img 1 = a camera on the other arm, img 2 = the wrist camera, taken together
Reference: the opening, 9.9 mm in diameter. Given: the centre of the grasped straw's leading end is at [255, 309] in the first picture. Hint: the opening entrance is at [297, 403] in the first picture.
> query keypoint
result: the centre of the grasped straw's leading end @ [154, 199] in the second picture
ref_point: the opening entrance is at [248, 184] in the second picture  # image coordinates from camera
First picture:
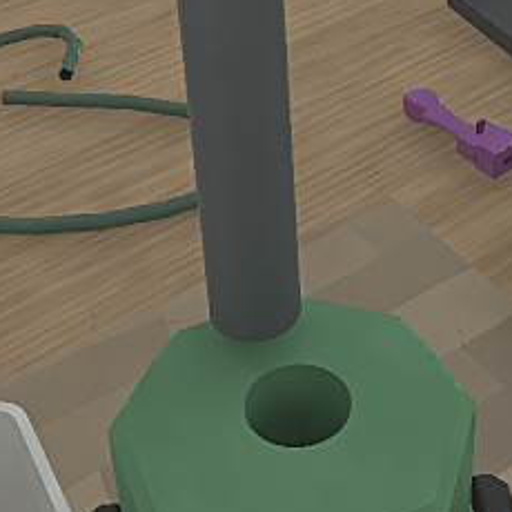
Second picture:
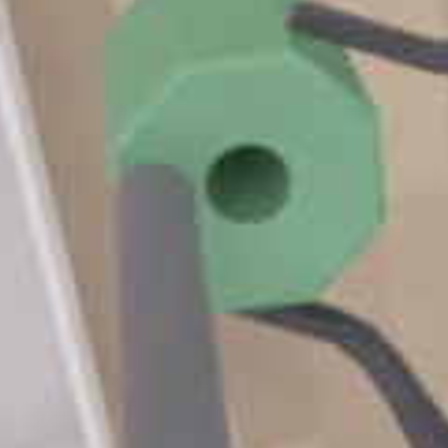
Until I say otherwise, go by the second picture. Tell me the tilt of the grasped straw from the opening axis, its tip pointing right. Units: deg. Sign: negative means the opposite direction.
1
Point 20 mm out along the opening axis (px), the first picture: [287, 224]
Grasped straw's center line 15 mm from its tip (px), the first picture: [245, 182]
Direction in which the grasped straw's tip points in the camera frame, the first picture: [0.04, 0.91, 0.41]
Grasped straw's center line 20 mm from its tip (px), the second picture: [161, 278]
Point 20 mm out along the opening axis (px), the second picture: [267, 260]
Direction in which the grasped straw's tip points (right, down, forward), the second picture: [-0.08, -0.30, 0.95]
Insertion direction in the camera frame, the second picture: [-0.09, -0.30, 0.95]
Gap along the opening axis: 0.0024 m
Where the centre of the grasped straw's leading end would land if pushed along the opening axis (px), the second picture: [153, 191]
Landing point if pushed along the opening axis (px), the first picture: [256, 328]
